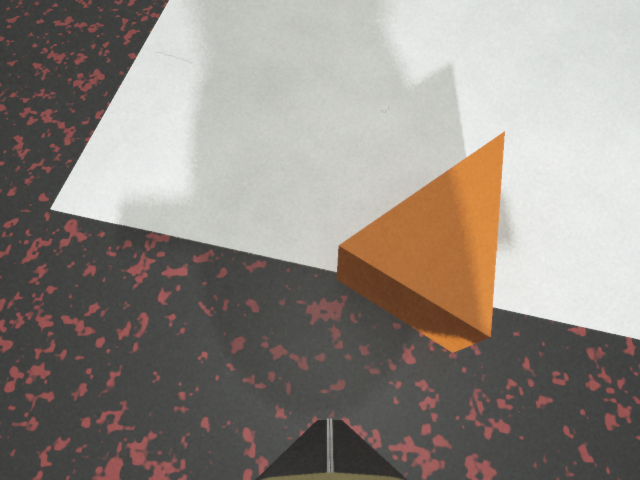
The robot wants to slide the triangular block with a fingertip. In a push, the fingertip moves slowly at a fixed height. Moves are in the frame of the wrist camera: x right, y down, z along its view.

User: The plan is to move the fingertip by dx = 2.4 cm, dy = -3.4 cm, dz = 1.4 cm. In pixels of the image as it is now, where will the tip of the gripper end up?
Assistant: [404, 297]

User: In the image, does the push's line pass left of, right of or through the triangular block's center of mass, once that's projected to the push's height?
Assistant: Through it

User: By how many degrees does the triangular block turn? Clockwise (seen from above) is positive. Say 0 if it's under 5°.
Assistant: 0
